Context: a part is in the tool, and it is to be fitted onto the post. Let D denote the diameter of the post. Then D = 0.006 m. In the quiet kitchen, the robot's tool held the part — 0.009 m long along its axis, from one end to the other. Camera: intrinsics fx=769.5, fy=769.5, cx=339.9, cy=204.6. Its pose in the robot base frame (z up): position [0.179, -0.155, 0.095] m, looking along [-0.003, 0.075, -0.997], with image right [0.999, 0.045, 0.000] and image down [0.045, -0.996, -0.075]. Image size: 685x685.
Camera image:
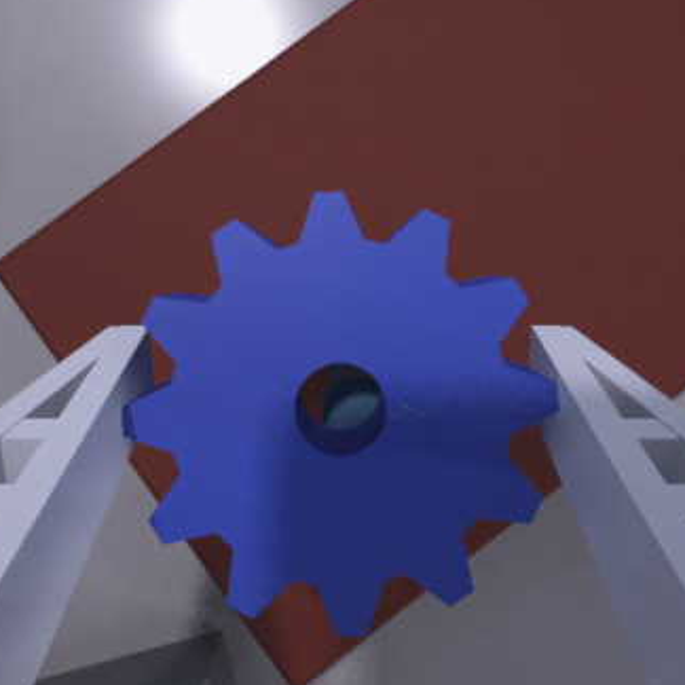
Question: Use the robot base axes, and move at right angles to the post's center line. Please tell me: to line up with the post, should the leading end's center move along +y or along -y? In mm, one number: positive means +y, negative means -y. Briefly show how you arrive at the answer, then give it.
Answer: Move right ≈ 1.5 mm, along [1.00, 0.04, 0.00]
Move toward the bottom of the picture ≈ 2.4 mm, along [0.04, -1.00, 0.00]
y: 1.5 × 0.04 + 2.4 × -1.0 = -2.3 mm
So: -2.3

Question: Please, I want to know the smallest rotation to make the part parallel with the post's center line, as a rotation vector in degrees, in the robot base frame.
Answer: [0, 0, 0]

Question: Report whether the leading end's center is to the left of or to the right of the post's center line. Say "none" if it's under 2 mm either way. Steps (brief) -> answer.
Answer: Leading end at [340, 388], post at [358, 413]
Gap along the axis ≈ 2.2 mm
Pushed straight on, it lands at [340, 384]
Its miss has a component of 18.1 px left
Scale that way ≈ 11.98 px/mm
Offset = 18.1 / 11.98 = 1.5 mm
So: none

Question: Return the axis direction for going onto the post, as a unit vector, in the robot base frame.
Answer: [0.00, 0.00, -1.00]

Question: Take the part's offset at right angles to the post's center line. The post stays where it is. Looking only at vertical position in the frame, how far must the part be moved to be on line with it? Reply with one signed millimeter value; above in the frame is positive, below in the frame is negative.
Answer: -2.4 mm

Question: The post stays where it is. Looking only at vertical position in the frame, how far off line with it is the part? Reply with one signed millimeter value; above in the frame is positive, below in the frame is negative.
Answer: +2.4 mm

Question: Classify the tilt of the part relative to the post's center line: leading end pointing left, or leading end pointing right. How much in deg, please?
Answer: 0°

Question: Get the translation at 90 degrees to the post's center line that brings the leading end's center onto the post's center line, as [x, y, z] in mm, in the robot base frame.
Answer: [1.6, -2.3, 0.0]
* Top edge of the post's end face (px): [358, 377]
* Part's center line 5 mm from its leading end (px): [340, 399]
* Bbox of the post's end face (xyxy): [322, 377, 394, 450]
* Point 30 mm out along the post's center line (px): [374, 545]
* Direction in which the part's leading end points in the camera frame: [0.00, 0.08, 1.00]
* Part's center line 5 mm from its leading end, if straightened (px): [340, 399]
